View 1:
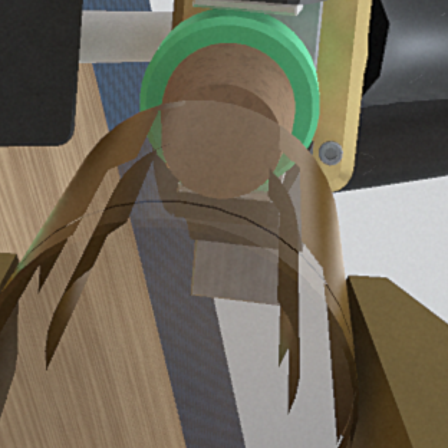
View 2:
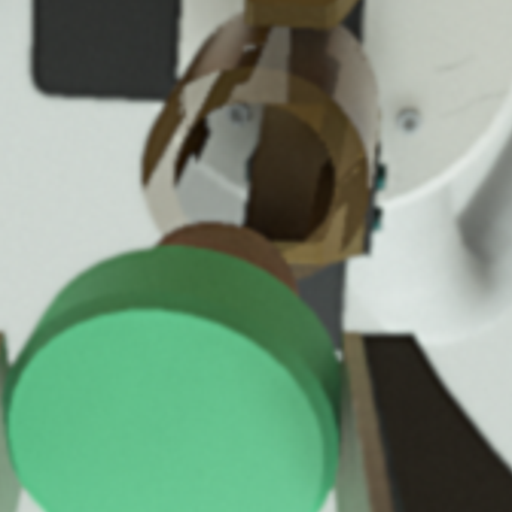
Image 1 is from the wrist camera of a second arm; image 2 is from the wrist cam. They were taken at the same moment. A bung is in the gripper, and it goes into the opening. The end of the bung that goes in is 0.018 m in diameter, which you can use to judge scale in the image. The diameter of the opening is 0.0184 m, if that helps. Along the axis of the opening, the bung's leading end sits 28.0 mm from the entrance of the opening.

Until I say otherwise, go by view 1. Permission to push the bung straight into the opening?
Yes. It's lined up and straight, so guide it straight in.
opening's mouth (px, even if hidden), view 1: (201, 231)
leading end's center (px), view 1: (221, 142)
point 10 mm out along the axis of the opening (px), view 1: (209, 193)
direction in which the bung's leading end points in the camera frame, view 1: [-0.08, 0.28, -0.96]
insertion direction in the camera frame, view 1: [-0.08, 0.28, -0.96]
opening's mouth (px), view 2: (253, 182)
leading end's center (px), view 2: (216, 296)
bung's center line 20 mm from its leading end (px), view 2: (176, 415)
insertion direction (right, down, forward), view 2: [0.15, -0.51, 0.85]
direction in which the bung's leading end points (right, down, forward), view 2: [0.15, -0.51, 0.85]
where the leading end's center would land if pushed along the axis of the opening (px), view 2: (255, 182)
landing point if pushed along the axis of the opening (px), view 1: (201, 233)
